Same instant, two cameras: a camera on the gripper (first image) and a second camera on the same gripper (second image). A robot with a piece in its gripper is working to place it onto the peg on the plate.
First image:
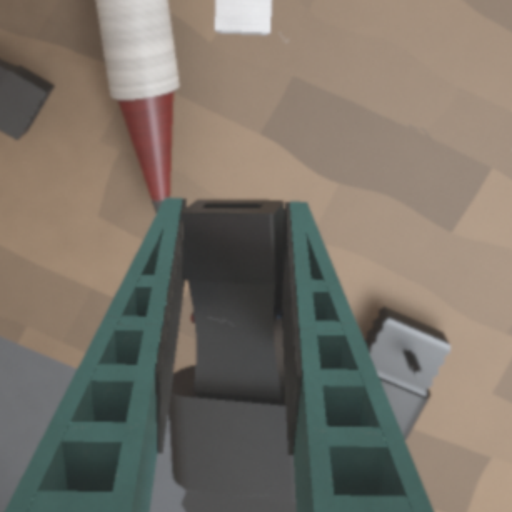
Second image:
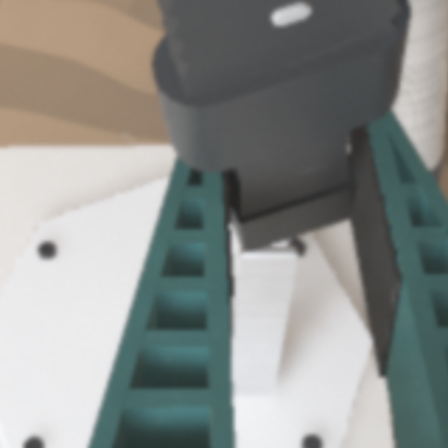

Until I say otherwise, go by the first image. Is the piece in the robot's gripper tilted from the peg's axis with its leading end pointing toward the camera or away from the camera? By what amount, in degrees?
Away, 8°

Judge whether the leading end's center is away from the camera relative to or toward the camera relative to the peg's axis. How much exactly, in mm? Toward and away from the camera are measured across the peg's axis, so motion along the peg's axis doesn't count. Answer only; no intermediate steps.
Toward, 8.9 mm

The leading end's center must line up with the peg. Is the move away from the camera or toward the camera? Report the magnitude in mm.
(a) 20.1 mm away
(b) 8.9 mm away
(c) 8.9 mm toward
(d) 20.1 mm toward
b

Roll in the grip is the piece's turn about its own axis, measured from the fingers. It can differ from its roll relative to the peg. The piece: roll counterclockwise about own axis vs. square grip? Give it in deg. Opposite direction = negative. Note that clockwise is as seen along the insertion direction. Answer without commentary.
17

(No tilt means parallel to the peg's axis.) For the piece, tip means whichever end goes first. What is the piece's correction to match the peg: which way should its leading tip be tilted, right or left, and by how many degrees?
Right, 6 degrees

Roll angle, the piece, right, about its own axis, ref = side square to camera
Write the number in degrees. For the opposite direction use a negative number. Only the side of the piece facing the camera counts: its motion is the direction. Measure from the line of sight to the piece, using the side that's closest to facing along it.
-19

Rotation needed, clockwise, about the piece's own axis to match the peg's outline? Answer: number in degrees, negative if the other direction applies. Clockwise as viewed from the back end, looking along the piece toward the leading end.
16

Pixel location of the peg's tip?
(242, 33)

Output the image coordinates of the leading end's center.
(232, 205)

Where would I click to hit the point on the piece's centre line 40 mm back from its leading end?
(246, 441)

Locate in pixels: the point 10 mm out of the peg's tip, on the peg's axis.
(240, 88)

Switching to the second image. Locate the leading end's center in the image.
(288, 209)

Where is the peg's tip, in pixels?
(268, 250)

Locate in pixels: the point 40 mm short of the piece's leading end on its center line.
(282, 64)

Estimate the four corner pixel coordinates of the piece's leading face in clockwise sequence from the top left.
(223, 200), (332, 164), (355, 219), (243, 255)

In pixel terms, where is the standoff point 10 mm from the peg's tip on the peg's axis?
(272, 220)

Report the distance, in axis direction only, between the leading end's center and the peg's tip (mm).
28.3 mm

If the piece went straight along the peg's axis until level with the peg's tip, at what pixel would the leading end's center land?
(274, 299)

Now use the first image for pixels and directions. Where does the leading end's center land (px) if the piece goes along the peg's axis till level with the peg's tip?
(239, 40)
